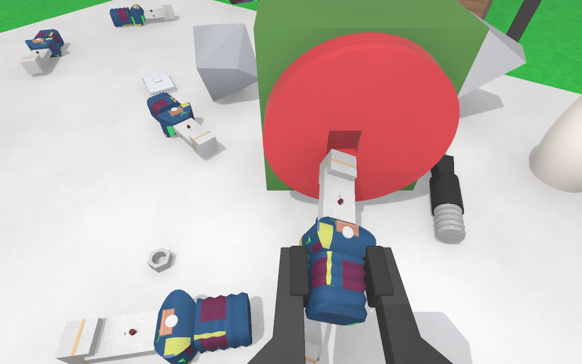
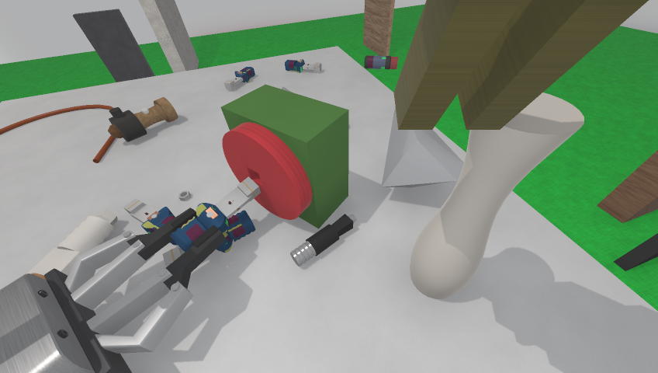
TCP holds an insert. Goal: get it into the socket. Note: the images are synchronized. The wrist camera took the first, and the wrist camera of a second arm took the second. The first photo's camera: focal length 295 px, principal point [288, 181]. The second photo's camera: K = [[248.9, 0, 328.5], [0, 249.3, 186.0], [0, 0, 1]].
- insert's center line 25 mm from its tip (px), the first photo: [336, 205]
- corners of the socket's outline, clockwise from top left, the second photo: [246, 166], [258, 173], [262, 186], [251, 179]
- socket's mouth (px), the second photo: [254, 176]
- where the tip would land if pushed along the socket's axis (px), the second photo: [256, 183]
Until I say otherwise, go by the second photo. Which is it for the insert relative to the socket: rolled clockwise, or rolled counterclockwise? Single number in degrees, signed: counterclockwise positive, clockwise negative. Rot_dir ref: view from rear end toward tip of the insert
-20
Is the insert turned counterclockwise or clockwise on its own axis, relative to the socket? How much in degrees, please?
20° clockwise
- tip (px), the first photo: [337, 159]
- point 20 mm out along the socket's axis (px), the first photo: [349, 175]
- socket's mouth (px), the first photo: [343, 143]
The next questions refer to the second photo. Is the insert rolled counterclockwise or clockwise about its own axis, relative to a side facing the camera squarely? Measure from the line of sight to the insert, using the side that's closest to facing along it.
counterclockwise
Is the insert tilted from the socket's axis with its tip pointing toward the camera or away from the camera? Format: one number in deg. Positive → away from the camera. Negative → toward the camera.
-10
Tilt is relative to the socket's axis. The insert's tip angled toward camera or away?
toward
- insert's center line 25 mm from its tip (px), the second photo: [230, 204]
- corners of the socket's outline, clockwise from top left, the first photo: [329, 130], [361, 130], [356, 155], [325, 155]
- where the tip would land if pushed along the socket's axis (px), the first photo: [337, 157]
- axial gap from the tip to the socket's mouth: 1.4 mm
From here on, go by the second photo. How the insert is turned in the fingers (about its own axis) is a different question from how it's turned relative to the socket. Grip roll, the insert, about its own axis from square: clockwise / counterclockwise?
clockwise
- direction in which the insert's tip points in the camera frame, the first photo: [0.11, -0.81, 0.57]
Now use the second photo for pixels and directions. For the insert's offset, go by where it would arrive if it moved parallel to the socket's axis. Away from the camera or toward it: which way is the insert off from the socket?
away
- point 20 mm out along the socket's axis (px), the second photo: [235, 191]
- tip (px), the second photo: [254, 184]
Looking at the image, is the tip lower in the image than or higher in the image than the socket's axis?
lower
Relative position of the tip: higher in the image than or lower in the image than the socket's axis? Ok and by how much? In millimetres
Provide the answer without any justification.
5.2 mm lower
